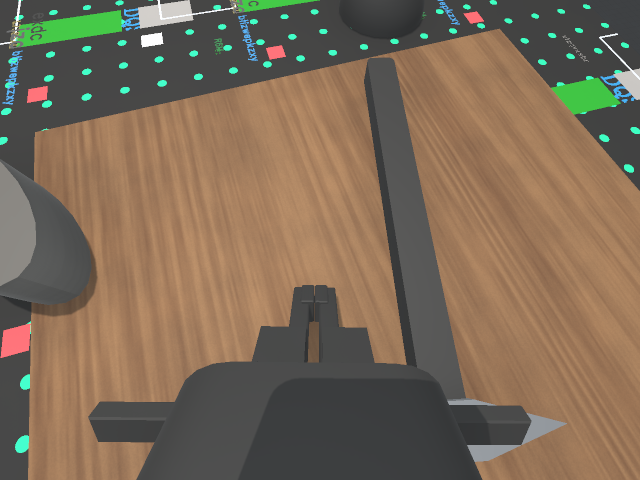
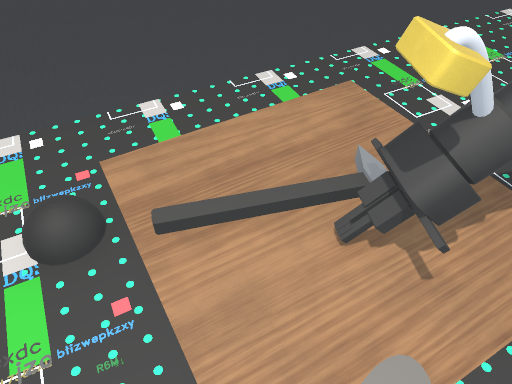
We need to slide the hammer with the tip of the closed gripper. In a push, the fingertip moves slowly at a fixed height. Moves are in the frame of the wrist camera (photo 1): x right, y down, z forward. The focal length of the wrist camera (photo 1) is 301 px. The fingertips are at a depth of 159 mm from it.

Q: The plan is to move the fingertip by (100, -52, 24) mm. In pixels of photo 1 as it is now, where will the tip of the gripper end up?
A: (480, 202)

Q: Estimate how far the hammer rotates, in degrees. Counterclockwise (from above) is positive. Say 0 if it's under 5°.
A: -35
